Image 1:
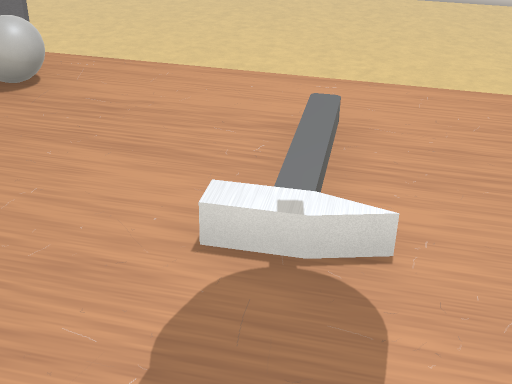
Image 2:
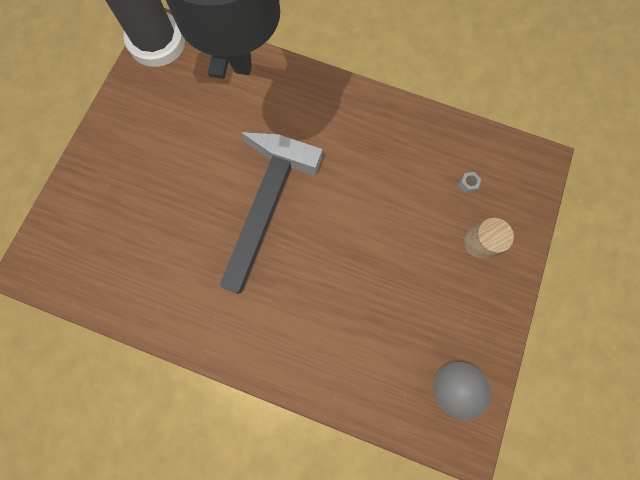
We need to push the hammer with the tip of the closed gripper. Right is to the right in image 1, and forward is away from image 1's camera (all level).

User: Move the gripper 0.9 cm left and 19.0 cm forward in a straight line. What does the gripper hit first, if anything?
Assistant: Nothing
